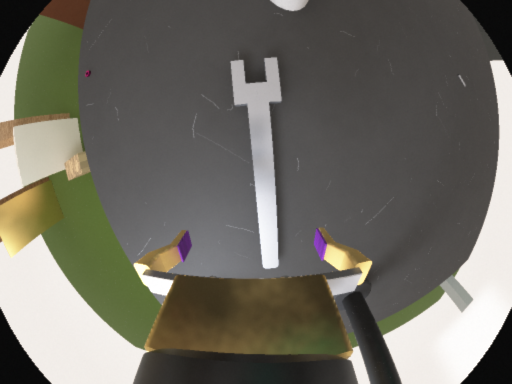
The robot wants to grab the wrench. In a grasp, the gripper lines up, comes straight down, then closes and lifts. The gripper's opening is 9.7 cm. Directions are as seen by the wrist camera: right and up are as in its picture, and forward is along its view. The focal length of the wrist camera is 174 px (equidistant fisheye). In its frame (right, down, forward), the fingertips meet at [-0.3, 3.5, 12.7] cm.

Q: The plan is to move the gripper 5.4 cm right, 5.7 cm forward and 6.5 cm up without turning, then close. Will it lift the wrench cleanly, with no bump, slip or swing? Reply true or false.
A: false

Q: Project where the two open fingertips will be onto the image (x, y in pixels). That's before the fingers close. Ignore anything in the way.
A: [257, 164] and [341, 164]

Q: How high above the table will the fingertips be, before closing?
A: 0.5 cm
